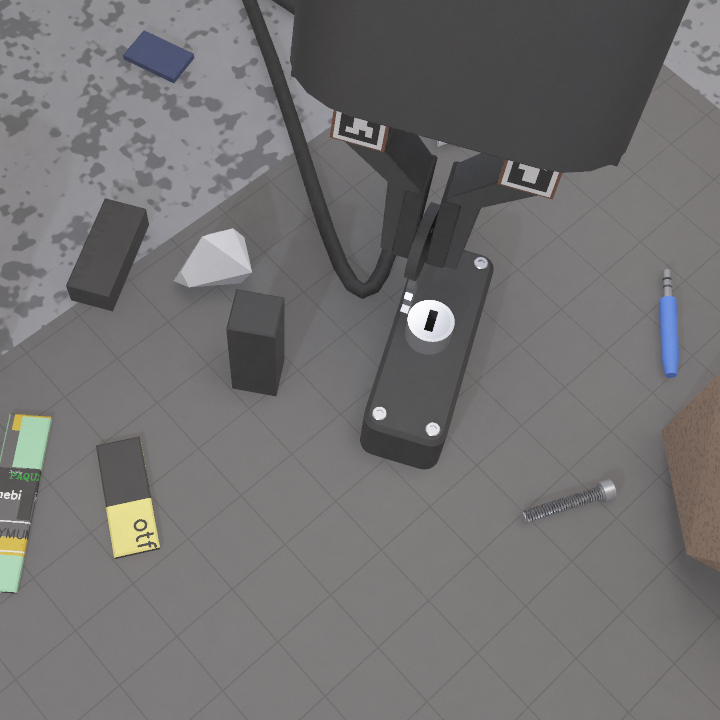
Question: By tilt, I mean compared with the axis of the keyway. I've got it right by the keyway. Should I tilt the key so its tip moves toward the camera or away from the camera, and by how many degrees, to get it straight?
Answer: Tip away from the camera, 13°
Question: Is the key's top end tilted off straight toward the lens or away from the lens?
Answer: Away from the lens, 13 degrees.
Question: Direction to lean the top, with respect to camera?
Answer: Toward the camera.
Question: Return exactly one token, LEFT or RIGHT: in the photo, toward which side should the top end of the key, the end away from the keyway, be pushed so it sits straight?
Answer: LEFT
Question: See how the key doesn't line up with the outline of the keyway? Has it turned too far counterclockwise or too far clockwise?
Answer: clockwise
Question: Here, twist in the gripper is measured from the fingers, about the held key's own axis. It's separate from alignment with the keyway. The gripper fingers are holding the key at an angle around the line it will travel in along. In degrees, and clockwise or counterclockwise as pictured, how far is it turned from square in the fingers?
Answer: 6 degrees, clockwise
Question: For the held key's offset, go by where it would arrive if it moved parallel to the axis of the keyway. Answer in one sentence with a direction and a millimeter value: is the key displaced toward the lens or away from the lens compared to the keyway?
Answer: It is displaced 1.6 mm away from the lens.
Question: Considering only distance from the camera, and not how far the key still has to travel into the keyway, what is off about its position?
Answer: It is too far from the camera
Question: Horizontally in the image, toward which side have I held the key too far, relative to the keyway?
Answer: The left.
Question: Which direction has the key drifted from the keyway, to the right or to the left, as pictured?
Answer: It has drifted to the left.
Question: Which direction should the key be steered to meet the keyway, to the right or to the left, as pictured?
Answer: It should be steered to the right.
